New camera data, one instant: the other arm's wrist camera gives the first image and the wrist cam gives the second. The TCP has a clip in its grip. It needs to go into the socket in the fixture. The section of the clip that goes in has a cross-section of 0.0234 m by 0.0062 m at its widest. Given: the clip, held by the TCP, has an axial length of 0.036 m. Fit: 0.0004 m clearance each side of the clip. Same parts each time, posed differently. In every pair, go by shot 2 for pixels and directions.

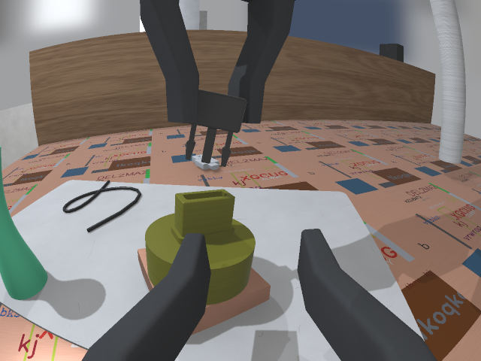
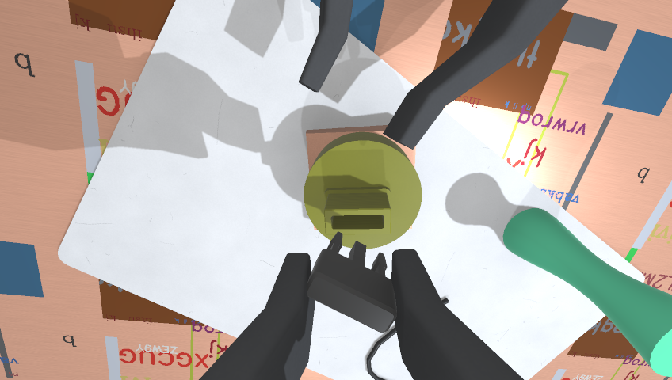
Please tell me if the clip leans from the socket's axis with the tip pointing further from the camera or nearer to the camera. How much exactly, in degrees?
further, 5.9°
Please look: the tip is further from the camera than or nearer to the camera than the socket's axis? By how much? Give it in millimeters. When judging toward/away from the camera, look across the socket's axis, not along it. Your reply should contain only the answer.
further, 2.8 mm
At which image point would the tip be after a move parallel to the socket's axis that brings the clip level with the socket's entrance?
[357, 227]

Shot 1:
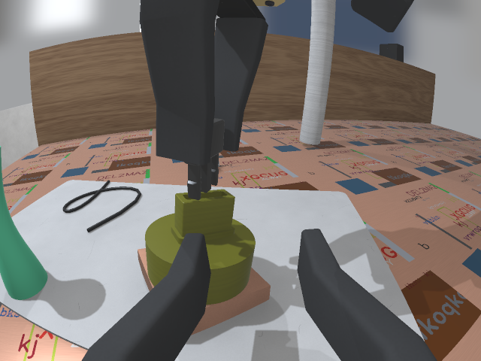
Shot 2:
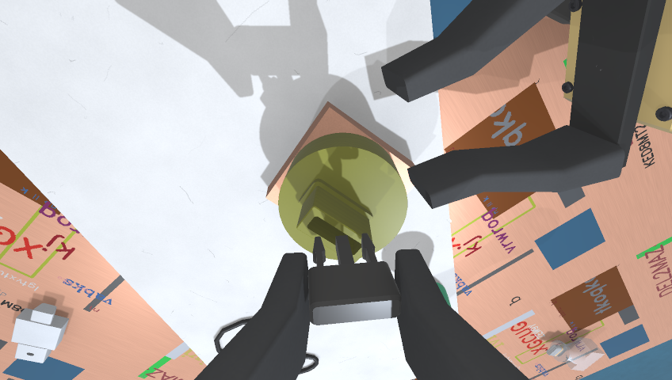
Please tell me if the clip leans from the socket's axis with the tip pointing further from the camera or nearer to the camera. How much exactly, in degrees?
further, 0.4°
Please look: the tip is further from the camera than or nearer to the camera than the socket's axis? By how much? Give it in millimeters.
nearer, 0.1 mm
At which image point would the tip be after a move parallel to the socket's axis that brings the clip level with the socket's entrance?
[341, 236]

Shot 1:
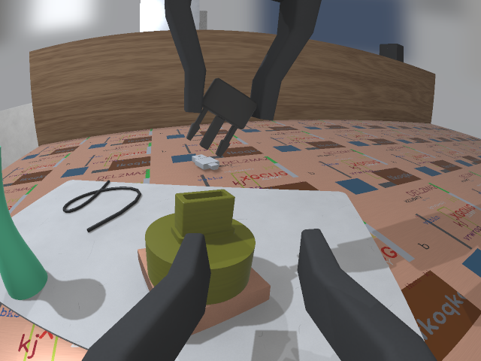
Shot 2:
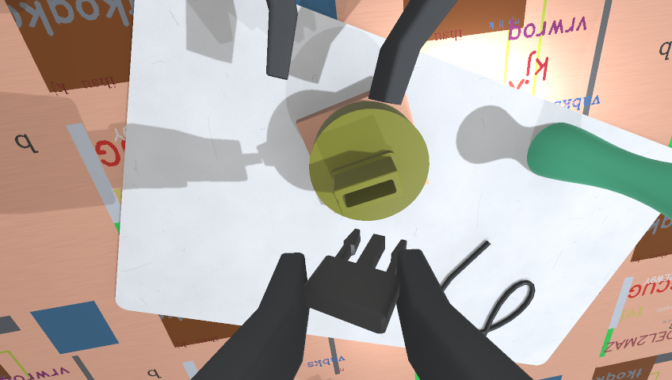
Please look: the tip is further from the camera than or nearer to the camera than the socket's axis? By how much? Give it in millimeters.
further, 8.8 mm
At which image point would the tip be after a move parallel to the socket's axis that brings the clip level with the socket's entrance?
[373, 210]
